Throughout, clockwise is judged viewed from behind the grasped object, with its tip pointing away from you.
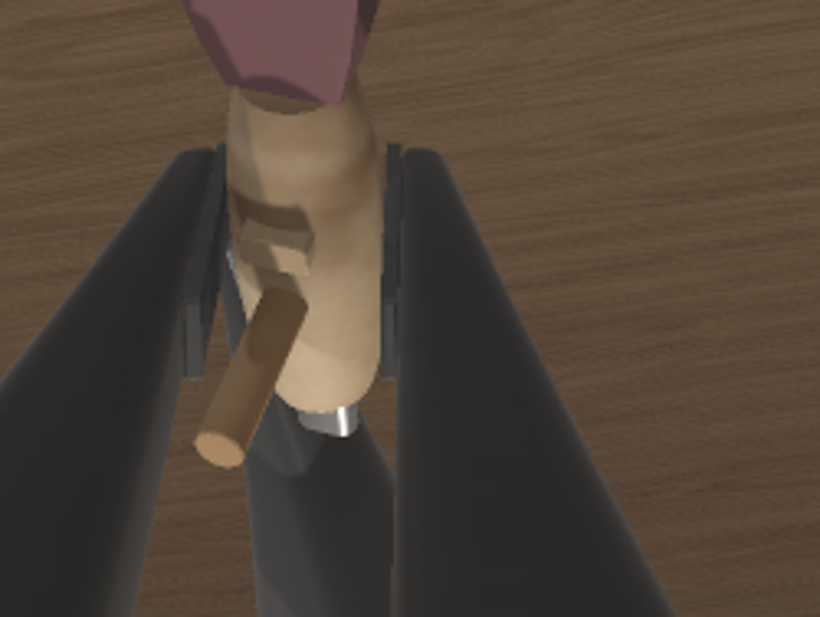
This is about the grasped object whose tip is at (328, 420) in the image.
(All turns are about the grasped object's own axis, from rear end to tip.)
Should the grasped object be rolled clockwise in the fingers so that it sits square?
No
